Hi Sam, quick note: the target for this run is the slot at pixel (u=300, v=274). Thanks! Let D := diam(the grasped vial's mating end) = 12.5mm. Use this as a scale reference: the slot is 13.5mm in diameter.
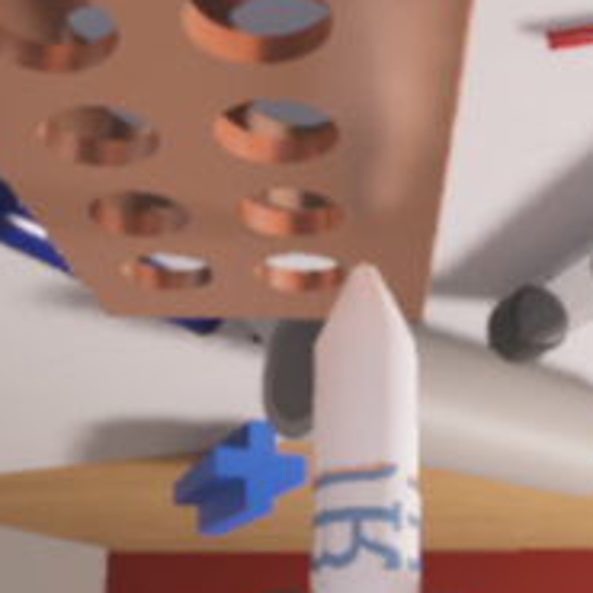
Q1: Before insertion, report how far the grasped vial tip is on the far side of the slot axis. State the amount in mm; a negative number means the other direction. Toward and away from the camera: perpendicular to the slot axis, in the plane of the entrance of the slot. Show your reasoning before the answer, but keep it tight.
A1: Tip at (364, 270), slot at (300, 274)
Gap along the axis ≈ 4.3 mm
Pushed straight in, it lands at (365, 241)
Its miss has a component of 35.3 px toward the camera
Scale that way ≈ 2.88 px/mm
Offset = 35.3 / 2.88 = 12.3 mm
Answer: -12.3
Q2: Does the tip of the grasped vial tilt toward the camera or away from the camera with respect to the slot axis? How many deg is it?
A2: 6 deg away
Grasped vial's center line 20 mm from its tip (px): (365, 411)
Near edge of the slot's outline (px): (300, 255)
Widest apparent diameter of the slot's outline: 92 px
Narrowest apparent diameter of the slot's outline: 35 px
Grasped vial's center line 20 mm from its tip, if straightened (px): (360, 416)
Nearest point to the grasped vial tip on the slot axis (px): (299, 301)
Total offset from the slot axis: 15.1 mm
